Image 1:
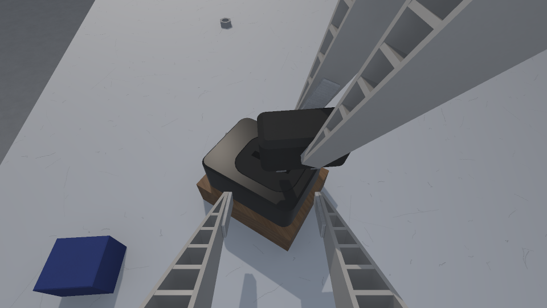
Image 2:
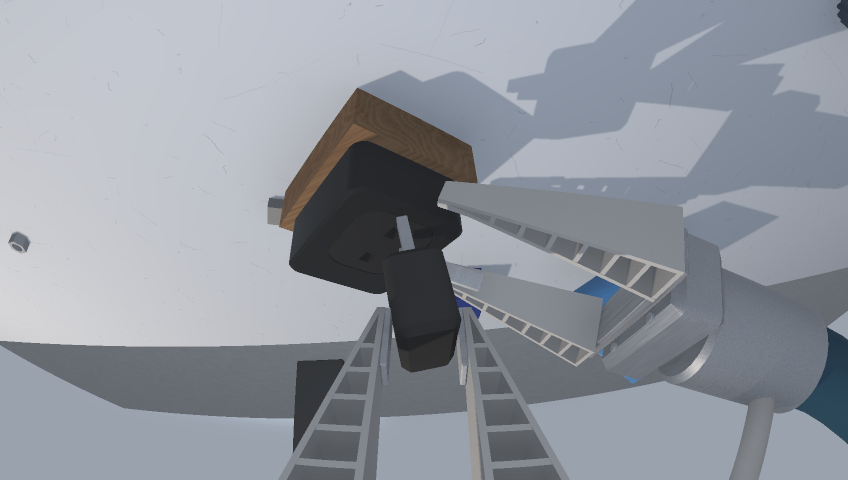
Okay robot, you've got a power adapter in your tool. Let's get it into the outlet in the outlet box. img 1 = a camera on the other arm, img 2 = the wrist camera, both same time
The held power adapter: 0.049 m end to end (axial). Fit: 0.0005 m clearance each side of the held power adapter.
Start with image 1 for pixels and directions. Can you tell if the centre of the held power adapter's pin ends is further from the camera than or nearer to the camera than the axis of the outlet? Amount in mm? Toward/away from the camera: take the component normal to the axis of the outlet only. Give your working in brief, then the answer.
Image 1: tip at [298, 167], outlet at [271, 161]
Image 2: tip at [402, 236], outlet at [379, 245]
Let g be the gap along the axis, d the offset away from image 1's camera, and s the offset to the right in image 1
s ≈ 18.0 mm
In image 1 it looks -3.6 mm out along the axis: 0.58 g + 0.81 d - 0.08 s = -3.6
In image 2 it looks -3.9 mm out along the axis: 0.83 g - 0.05 d - 0.55 s = -3.9
Solving: g = 6.8 mm, d = -7.5 mm
Final answer: nearer, 7.5 mm
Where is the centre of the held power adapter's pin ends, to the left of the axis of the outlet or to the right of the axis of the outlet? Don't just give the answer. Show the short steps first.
Tip at [298, 167], outlet at [271, 161]
Gap along the axis ≈ 6.7 mm
Pushed straight in, it lands at [297, 173]
Its miss has a component of 27.0 px to the right
Scale that way ≈ 1.5 px/mm
Offset = 27.0 / 1.5 = 18.0 mm
Final answer: right
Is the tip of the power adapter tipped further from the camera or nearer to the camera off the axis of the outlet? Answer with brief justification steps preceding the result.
If it were straight, the power adapter would be seen about 35° from end-on
It's seen about 25° from end-on
Its tail end leans 35 - 25 = 10° nearer to the camera, so its tip points further from the camera
Final answer: further
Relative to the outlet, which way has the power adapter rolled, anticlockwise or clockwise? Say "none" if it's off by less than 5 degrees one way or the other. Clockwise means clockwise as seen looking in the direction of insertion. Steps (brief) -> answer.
Across its tip, its midline runs from [275, 169] to [320, 166]
Matched to the outlet, that would run from [278, 157] to [318, 178]
So it's rolled about 36° anticlockwise
Final answer: anticlockwise
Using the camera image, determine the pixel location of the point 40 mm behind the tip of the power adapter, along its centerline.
[305, 134]
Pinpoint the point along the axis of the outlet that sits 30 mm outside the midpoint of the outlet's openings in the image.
[271, 132]
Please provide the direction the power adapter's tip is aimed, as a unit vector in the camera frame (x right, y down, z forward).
[0.00, 0.46, 0.89]
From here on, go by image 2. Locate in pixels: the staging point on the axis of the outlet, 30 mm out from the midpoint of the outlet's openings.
[379, 308]
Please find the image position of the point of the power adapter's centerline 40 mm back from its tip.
[424, 329]
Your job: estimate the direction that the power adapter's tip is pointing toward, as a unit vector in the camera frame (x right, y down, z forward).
[-0.21, -0.82, 0.52]
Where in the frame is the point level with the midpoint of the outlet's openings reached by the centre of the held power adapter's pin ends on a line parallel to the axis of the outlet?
[402, 222]
